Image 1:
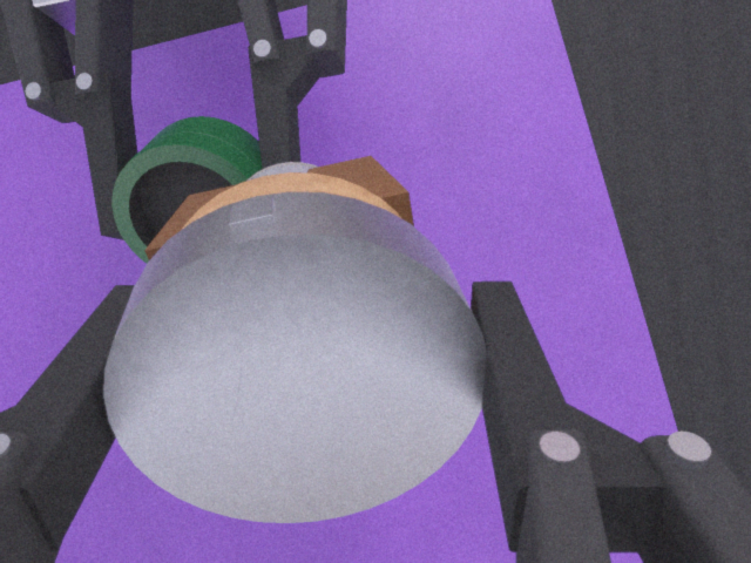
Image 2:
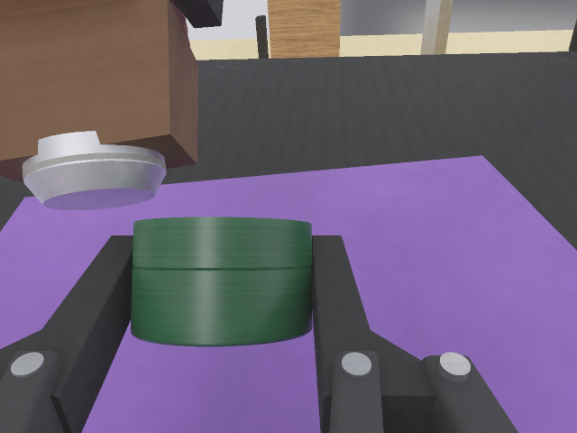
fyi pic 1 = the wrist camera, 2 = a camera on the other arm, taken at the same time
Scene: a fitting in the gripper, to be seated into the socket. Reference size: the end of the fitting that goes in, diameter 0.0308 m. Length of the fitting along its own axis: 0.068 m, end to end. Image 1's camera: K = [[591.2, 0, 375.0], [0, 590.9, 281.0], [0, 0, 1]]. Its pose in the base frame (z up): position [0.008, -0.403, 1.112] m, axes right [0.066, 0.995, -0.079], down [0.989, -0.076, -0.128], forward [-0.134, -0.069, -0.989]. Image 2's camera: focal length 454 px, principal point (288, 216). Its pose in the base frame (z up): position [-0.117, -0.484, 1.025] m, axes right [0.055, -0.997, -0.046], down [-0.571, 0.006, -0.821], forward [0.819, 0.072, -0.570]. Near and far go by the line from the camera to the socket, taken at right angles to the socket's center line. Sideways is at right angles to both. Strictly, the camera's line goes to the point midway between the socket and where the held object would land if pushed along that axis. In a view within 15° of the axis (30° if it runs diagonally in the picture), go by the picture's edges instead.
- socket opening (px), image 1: (189, 218)
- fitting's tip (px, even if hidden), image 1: (294, 213)
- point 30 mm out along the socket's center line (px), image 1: (151, 279)
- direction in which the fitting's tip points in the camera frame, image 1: [-0.14, -0.52, 0.84]
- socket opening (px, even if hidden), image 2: (225, 224)
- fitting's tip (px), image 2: (101, 200)
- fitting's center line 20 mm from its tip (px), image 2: (92, 118)
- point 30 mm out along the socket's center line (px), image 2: (226, 98)
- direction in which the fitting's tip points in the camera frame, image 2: [0.16, 0.98, -0.11]
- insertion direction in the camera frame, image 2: [0.00, 1.00, -0.09]
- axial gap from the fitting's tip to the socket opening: 5.7 mm
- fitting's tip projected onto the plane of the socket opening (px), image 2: (100, 224)
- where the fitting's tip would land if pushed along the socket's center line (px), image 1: (297, 203)
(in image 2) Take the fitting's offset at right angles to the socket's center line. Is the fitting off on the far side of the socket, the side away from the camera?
Yes
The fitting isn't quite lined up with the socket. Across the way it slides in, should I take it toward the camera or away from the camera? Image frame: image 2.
toward
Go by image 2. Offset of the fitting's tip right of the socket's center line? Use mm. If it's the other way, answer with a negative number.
-27.9
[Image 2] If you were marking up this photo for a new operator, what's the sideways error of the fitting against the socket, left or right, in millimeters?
Left, 27.9 mm
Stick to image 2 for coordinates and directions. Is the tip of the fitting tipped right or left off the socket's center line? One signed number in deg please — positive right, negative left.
8
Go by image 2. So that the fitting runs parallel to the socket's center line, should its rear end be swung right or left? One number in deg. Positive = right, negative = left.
8
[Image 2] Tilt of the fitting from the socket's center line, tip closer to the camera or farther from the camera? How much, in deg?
4° closer
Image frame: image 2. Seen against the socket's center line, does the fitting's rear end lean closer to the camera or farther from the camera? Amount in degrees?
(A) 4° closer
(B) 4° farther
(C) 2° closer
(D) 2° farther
B
